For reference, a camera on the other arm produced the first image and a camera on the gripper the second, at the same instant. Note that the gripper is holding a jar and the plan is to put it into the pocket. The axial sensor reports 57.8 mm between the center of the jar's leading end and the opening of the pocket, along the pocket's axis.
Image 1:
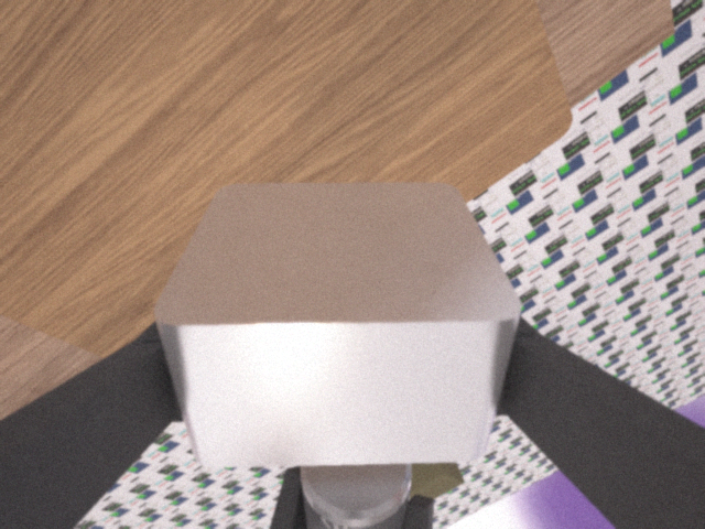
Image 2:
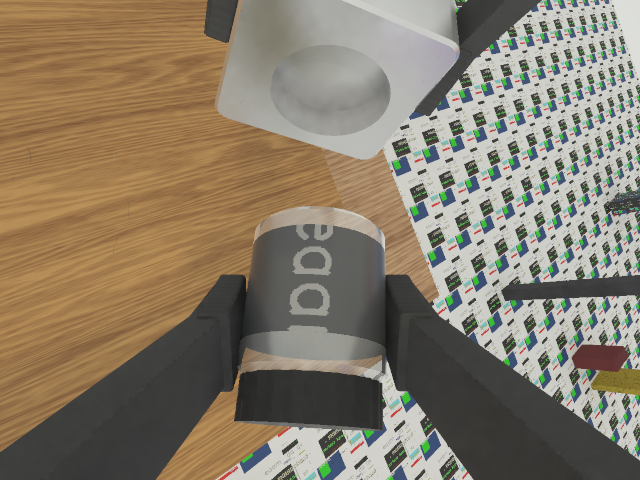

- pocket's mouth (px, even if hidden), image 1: (351,356)
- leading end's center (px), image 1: (355,461)
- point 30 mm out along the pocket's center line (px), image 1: (351,421)
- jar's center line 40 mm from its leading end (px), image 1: (357,518)
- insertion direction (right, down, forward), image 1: [0.01, -0.85, -0.53]
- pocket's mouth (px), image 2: (329,96)
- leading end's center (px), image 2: (320,235)
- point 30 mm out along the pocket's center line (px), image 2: (324,159)
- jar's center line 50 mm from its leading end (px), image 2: (310,393)
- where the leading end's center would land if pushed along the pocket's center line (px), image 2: (331,104)
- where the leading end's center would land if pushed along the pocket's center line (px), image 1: (357,348)

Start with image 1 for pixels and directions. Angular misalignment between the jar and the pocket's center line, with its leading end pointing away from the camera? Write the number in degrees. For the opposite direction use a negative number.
-0.6

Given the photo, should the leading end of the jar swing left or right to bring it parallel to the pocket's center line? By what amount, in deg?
right, 1.4 deg

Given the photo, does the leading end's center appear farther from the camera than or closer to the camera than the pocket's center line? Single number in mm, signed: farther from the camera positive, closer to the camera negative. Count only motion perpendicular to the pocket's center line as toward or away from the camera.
3.8

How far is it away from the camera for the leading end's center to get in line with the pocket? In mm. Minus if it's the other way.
-3.8

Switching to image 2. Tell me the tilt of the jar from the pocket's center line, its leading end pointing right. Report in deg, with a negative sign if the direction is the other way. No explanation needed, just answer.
-1.2

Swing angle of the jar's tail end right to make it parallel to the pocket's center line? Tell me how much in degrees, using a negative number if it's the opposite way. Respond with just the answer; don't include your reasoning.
-1.2

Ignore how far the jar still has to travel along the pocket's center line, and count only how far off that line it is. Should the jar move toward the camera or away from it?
toward

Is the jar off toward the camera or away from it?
away
